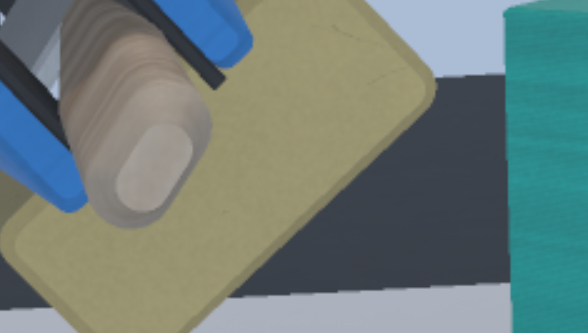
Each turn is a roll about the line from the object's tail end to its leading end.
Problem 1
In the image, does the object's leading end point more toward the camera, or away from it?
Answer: Toward
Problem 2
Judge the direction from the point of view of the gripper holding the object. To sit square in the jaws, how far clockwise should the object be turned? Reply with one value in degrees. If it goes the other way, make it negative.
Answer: -15.4
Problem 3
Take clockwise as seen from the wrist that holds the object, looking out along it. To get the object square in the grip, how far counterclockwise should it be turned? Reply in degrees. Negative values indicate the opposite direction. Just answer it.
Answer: 15.4
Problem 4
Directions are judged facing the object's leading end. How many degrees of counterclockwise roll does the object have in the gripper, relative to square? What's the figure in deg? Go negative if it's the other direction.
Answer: 15.4
